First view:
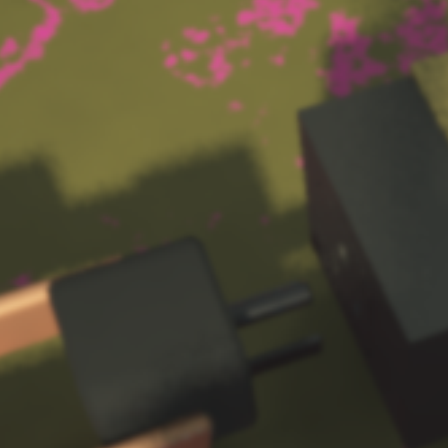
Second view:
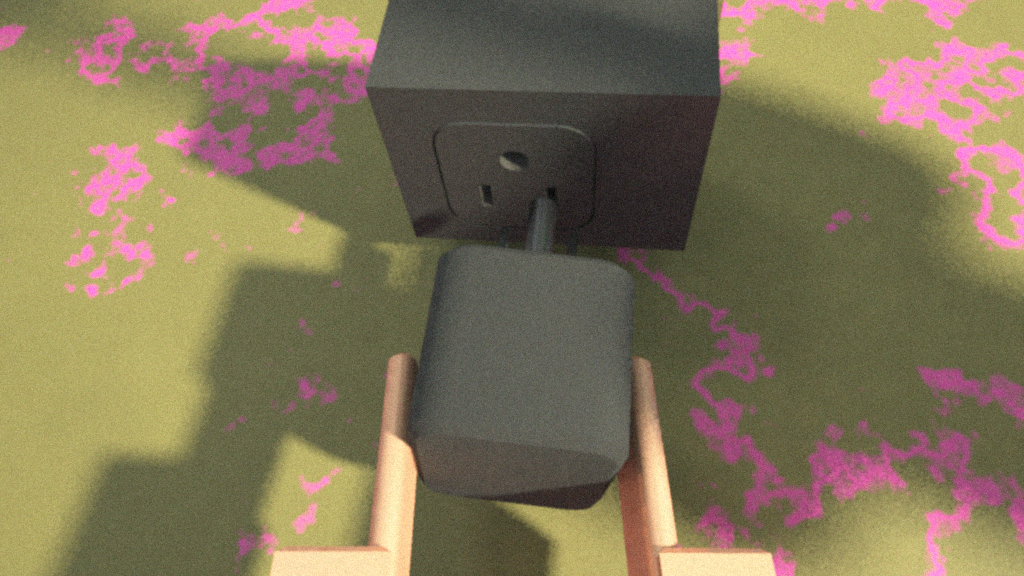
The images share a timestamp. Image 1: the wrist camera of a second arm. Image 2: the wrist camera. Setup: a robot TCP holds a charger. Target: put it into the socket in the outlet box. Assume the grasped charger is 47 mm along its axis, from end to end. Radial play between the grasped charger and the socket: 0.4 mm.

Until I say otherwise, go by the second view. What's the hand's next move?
Turn the charger 7° counterclockwise, as seen from its rear end. Shift the charger 5.3 mm left and 1.0 mm to the far side. Then push it straight in.
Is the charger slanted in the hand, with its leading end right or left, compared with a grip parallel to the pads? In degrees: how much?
7° right
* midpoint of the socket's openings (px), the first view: (344, 270)
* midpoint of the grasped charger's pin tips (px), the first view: (310, 305)
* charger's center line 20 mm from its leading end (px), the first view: (215, 337)
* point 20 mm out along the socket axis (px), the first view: (252, 302)
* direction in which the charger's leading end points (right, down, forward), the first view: [0.92, -0.33, 0.23]
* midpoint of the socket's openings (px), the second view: (516, 180)
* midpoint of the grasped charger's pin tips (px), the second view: (540, 222)
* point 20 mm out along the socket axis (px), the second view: (504, 271)
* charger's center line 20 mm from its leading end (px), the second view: (529, 320)
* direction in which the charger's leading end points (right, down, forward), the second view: [0.11, -0.87, 0.48]
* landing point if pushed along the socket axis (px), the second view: (545, 180)
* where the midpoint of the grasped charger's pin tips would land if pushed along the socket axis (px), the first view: (354, 290)
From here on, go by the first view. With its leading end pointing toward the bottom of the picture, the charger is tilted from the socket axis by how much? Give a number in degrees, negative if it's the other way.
0
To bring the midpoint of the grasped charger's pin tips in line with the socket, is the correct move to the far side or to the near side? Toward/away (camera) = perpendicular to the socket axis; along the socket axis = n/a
far side
